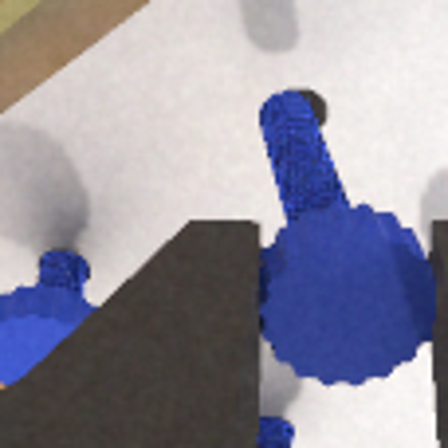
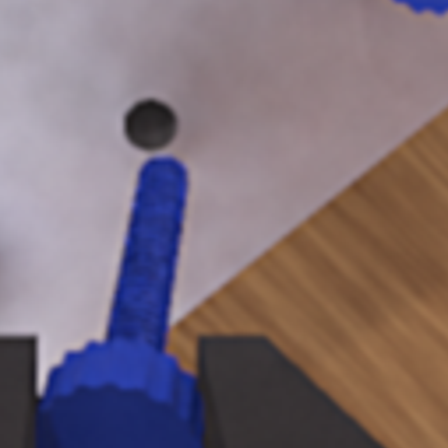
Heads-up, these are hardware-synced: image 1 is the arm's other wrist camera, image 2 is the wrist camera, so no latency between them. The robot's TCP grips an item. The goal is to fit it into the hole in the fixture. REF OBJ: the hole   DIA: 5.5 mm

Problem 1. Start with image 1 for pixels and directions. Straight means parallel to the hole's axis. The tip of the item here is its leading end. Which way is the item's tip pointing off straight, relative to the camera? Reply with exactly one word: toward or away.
away
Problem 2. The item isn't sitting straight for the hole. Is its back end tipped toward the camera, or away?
Toward
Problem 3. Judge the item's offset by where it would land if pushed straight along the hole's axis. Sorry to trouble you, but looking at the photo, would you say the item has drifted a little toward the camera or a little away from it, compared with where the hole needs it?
toward
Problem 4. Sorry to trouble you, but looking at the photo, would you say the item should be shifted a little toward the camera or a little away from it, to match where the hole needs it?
away
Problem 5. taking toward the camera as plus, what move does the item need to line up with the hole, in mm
-3.2 mm
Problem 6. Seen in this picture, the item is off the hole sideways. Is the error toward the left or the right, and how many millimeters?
Toward the left, 1.2 mm
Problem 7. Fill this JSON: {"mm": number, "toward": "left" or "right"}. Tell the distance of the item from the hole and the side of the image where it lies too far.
{"mm": 1.2, "toward": "left"}
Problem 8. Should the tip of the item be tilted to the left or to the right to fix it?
The tip should be tilted to the right.
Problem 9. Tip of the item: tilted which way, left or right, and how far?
8° to the left
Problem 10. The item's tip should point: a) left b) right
b
